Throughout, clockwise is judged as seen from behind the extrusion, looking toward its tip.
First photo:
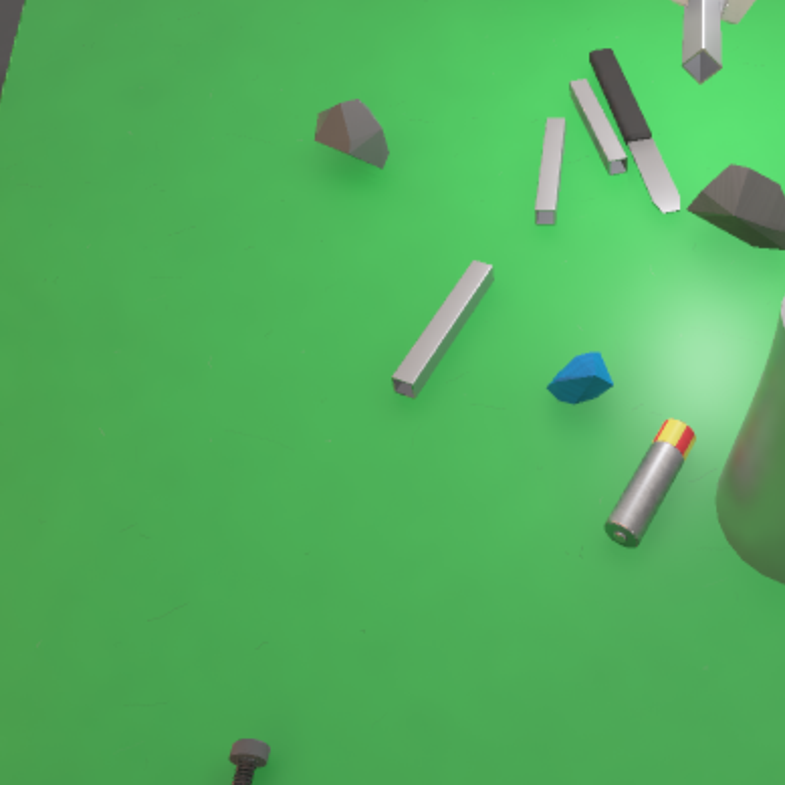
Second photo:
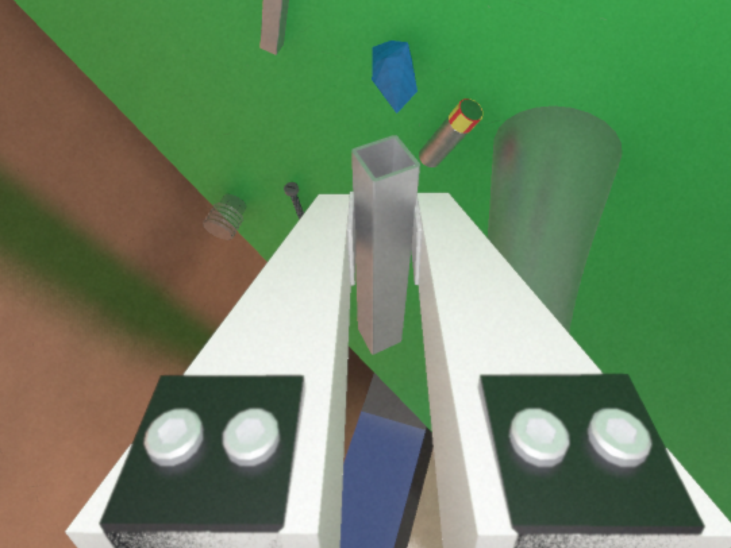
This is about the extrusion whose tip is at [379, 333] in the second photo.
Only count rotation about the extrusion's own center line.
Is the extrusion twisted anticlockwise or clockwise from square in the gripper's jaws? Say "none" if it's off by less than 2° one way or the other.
anticlockwise
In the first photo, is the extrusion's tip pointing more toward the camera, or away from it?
toward
